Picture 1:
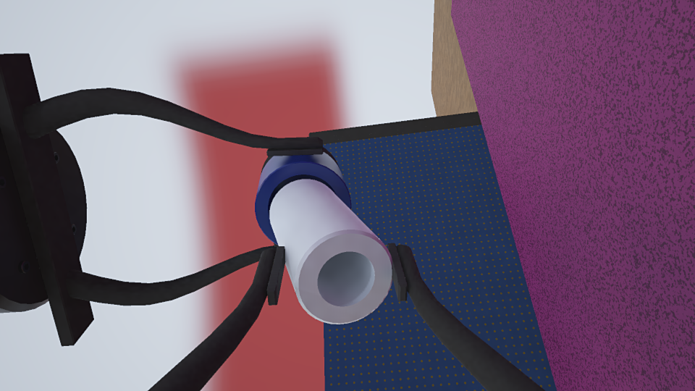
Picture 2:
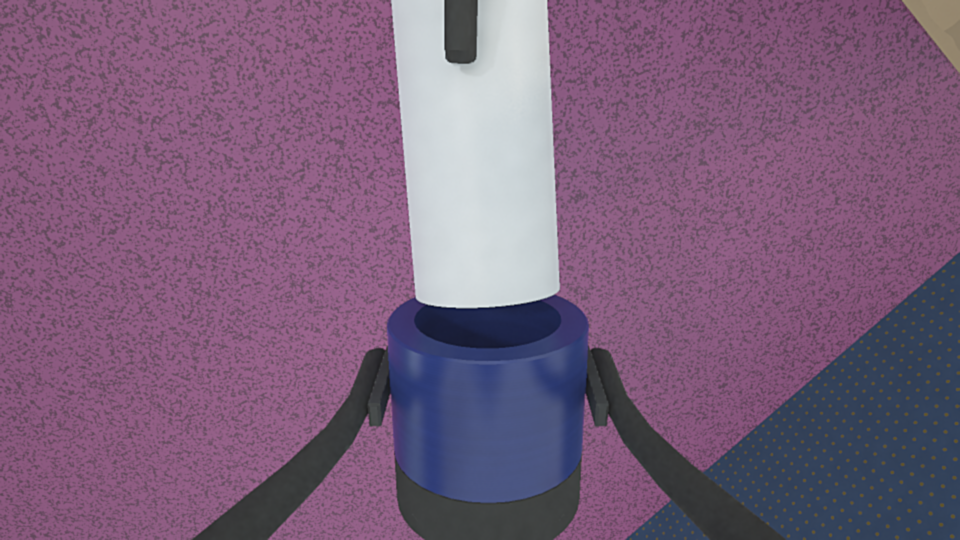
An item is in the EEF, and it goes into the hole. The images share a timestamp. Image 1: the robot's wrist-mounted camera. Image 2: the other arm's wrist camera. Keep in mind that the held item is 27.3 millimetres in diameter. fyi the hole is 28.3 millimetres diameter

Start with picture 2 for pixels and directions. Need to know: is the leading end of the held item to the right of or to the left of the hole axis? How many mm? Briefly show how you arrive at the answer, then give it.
Tip at (487, 291), hole at (487, 316)
Gap along the axis ≈ 5.2 mm
Pushed straight in, it lands at (487, 316)
Its miss has a component of 0.0 px to the right
Scale that way ≈ 5.18 px/mm
Offset = 0.0 / 5.18 = 0.0 mm
Final answer: 0.0 mm
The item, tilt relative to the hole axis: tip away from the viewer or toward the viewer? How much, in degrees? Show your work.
If it were straight, the item would be seen about 70° from end-on
It's seen about 79° from end-on
Its tail end leans 79 - 70 = 9° away from the viewer, so its tip points toward the viewer
Final answer: 9° toward
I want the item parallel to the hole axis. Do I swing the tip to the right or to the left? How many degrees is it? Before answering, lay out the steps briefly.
Tip at (487, 291)
30 mm back along its center line: (477, 130)
If it were straight, that would be at (487, 130)
The difference has a component of 9.9 px to the left
At about 5.59 px/mm, that's 9.9 / 5.59 = 1.8 mm
Its tail end leans asin(1.8 / 30) = 3° that way, so its tip points to the right
Final answer: 3° left
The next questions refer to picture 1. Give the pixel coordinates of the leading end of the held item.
(304, 213)
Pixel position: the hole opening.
(303, 208)
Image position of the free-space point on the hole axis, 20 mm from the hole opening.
(305, 228)
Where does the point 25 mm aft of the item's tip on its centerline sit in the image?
(318, 235)
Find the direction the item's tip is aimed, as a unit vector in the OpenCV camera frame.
[-0.28, -0.26, 0.93]
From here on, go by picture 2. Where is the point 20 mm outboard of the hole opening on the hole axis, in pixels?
(487, 215)
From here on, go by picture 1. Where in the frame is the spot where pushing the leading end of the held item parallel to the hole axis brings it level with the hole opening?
(304, 208)
